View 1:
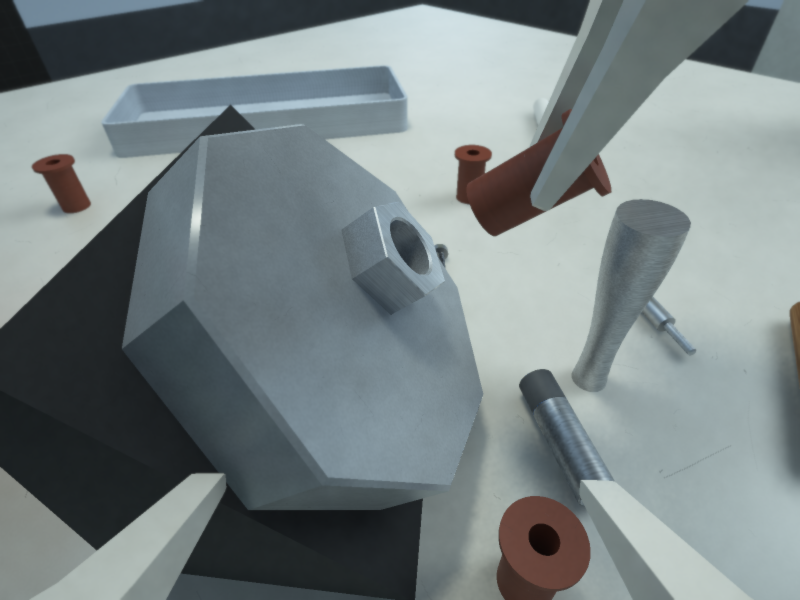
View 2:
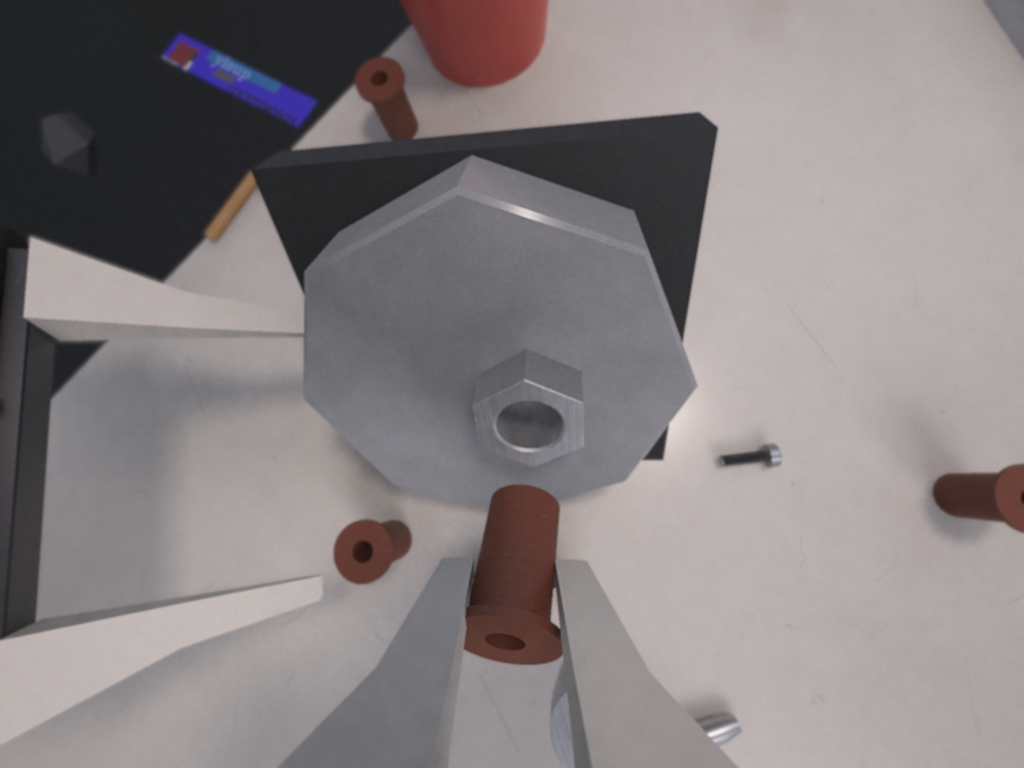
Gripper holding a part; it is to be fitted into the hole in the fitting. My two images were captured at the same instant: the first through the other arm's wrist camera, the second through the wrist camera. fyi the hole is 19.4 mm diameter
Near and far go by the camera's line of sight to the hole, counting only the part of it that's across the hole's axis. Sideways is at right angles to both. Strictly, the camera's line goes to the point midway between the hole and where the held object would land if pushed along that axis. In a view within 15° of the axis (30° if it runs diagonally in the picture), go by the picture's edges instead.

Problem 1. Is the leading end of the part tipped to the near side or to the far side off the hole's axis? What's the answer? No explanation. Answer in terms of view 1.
Far side

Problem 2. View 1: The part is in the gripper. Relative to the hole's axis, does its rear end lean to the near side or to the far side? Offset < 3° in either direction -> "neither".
Near side

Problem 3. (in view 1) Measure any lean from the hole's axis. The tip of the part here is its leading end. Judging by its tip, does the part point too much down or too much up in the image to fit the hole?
up

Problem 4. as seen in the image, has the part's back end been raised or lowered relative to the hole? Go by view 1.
it's been lowered.
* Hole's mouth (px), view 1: (412, 246)
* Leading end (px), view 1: (483, 209)
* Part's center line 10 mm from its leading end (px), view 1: (514, 192)
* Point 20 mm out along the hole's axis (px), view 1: (464, 213)
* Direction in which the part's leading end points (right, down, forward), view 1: [-0.75, 0.36, 0.55]
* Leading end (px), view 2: (525, 505)
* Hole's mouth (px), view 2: (529, 427)
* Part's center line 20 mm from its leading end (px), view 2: (513, 584)
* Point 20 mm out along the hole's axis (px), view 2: (526, 483)
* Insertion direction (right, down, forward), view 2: [0.06, -0.64, 0.76]
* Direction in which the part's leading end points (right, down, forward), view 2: [0.15, -0.65, 0.74]
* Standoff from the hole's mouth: 25.2 mm
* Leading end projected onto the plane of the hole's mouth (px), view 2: (528, 432)
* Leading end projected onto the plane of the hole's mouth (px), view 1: (415, 250)
